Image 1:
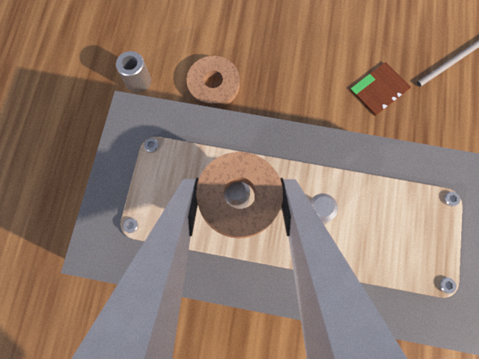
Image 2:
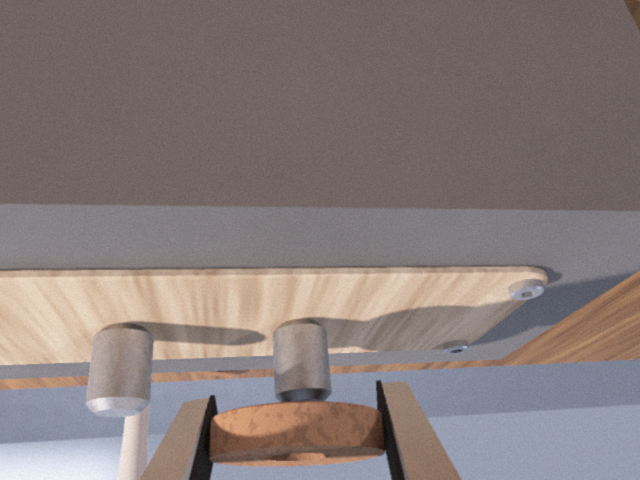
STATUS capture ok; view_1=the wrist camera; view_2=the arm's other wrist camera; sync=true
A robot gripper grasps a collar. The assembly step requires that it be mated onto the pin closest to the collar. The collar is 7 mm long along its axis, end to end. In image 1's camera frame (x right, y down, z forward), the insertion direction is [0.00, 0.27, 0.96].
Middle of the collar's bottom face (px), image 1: [239, 196]
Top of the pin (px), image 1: [235, 190]
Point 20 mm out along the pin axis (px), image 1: [235, 177]
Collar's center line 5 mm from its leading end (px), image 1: [239, 194]
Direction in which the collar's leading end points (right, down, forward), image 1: [-0.04, 0.27, 0.96]
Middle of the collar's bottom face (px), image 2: [297, 418]
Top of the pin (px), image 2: [304, 403]
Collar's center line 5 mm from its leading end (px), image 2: [297, 444]
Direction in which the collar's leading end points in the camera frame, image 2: [-0.04, -0.88, 0.47]
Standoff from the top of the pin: 0.36 cm
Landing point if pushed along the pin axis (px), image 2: [296, 400]
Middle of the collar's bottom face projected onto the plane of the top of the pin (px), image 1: [239, 198]
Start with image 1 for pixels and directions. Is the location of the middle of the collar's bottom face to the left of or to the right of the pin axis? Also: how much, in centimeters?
Right, 0.14 cm
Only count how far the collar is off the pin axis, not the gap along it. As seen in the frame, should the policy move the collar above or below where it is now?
Above
